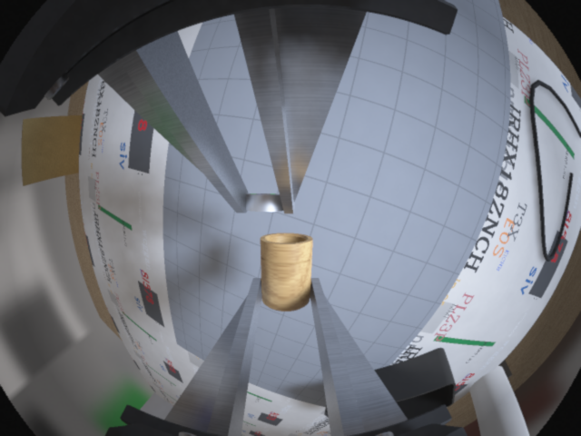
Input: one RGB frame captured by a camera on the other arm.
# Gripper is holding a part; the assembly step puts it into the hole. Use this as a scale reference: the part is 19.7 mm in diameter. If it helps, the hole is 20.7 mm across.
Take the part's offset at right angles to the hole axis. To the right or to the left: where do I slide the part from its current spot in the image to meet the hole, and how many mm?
To the right, 10.7 mm
